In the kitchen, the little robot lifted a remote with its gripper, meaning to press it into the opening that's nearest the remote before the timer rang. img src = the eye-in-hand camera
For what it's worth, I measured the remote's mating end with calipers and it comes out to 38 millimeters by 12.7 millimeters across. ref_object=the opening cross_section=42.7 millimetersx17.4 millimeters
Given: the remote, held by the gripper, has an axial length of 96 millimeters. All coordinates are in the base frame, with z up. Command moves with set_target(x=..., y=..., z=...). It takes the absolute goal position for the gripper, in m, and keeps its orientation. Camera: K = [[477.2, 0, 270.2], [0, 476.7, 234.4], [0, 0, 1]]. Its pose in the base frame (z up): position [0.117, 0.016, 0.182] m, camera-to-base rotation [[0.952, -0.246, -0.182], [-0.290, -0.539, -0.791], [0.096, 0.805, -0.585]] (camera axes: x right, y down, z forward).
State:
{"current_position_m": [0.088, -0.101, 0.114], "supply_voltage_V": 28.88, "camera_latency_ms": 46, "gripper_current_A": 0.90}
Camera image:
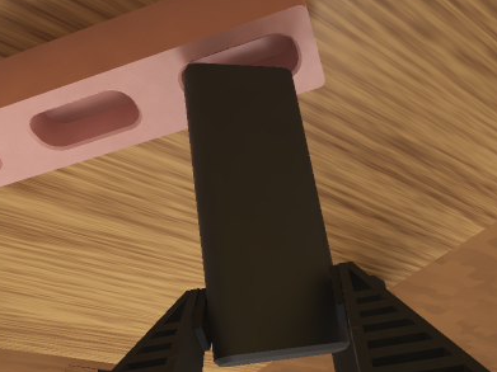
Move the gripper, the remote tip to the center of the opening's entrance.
set_target(x=0.088, y=-0.103, z=0.108)
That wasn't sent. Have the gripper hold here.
set_target(x=0.088, y=-0.101, z=0.114)
